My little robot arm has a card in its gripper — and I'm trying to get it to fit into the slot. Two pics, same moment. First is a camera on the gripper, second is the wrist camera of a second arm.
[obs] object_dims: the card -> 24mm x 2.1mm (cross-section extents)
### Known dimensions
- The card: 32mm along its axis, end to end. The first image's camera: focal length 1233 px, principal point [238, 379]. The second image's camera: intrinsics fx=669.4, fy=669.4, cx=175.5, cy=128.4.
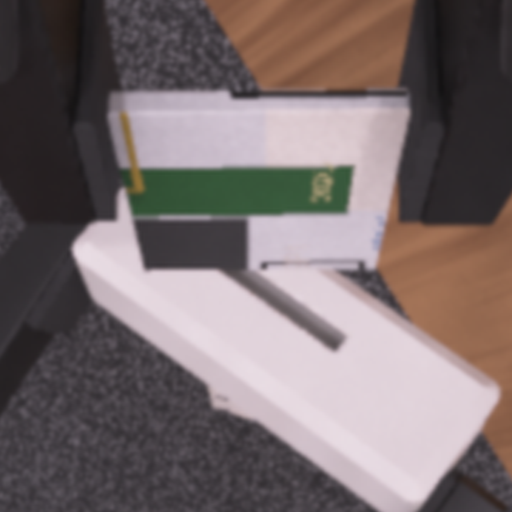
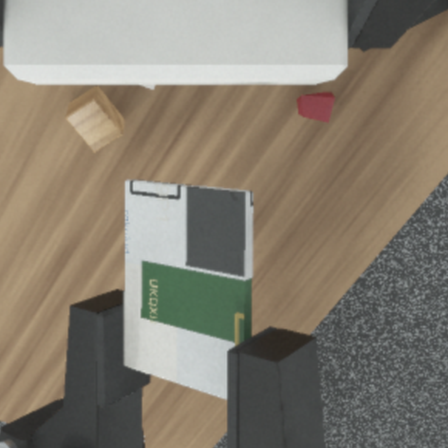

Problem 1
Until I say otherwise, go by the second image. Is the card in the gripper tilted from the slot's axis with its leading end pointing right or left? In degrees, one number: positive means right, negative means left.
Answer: 0

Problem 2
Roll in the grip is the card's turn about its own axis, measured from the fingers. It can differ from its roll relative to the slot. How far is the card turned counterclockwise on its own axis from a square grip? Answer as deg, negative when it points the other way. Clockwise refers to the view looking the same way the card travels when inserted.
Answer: +1

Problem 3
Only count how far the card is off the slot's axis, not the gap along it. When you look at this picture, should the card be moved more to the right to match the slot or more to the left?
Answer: right

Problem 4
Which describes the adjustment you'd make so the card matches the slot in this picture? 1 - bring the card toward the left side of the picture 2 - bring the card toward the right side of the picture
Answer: 2

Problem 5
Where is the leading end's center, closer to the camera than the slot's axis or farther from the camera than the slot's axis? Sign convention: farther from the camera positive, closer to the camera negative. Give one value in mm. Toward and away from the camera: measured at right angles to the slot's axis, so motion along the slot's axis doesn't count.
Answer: -3.0

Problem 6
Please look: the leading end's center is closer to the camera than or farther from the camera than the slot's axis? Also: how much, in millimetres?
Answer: closer, 3.0 mm

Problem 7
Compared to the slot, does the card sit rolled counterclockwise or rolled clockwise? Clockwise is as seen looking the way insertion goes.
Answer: counterclockwise

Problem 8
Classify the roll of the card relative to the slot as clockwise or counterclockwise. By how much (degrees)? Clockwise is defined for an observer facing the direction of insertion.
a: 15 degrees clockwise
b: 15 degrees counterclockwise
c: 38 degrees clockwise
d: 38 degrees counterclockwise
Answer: d

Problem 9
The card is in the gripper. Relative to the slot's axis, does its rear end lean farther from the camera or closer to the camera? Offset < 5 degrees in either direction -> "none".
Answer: none

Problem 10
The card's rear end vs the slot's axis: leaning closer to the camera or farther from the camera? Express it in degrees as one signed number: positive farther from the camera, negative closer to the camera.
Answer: +1
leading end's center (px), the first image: [259, 261]
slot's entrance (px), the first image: [258, 284]
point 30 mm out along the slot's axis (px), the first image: [251, 167]
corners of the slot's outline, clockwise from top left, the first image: [184, 219], [348, 335], [335, 351], [171, 234]
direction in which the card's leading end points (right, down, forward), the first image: [0.02, 0.31, 0.95]
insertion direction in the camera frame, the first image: [0.04, 0.30, 0.95]
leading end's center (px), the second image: [185, 185]
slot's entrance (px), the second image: [202, 82]
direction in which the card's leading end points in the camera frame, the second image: [0.01, -1.00, -0.03]
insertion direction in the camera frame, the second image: [0.00, -1.00, -0.01]
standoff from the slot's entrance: 16.6 mm
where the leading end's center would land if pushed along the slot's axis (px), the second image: [185, 81]
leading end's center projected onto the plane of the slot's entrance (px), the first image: [262, 316]
